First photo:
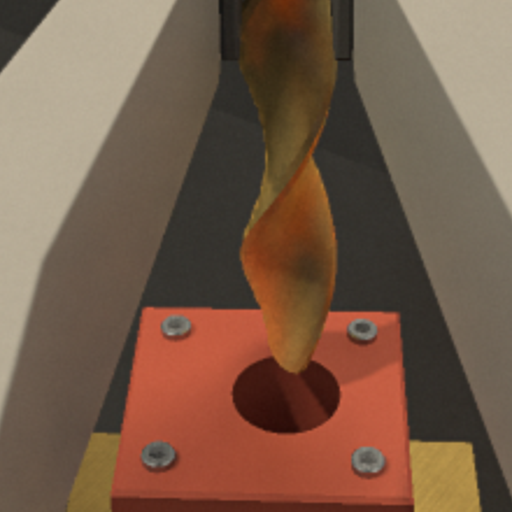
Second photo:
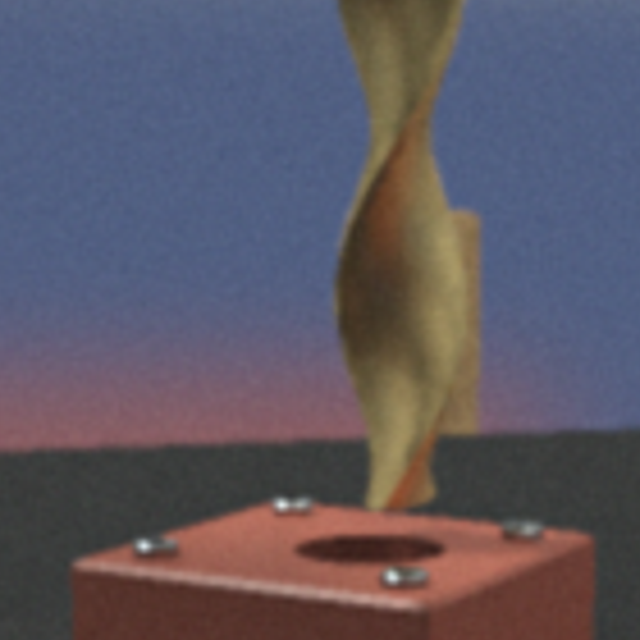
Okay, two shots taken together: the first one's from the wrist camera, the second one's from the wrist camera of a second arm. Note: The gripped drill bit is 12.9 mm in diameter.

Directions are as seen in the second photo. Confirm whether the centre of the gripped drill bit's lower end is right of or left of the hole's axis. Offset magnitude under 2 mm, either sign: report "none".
right

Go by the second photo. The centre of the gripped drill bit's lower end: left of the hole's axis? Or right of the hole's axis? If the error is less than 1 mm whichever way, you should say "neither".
right

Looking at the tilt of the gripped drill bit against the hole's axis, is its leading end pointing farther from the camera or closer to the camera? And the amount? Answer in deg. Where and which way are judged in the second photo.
0.0°

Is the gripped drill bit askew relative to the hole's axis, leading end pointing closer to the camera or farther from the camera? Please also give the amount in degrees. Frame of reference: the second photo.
0.0°

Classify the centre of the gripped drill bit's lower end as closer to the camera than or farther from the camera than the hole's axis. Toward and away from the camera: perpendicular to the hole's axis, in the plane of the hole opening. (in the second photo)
farther

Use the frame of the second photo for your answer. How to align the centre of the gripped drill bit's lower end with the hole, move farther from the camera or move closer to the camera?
closer

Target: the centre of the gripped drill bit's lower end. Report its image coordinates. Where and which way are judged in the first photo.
[288, 340]

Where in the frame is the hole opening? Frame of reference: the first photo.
[286, 393]

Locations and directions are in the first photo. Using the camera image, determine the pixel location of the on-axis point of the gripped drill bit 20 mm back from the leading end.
[287, 220]

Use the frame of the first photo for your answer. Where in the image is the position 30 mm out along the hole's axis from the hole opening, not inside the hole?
[284, 209]

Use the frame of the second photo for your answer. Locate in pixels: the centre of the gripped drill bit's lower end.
[401, 498]

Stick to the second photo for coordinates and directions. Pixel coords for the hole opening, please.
[370, 549]

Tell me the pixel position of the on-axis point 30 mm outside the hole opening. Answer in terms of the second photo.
[368, 236]

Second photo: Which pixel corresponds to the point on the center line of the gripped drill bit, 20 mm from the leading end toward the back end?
[400, 295]

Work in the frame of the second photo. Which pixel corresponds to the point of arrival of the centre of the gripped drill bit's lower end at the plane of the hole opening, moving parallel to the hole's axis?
[401, 538]

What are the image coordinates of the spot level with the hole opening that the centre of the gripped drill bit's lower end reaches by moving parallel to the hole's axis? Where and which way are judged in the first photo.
[289, 363]

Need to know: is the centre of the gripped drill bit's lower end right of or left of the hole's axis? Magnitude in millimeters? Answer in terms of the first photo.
0.4 mm right

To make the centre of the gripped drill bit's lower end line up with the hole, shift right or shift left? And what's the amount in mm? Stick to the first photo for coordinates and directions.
0.4 mm left
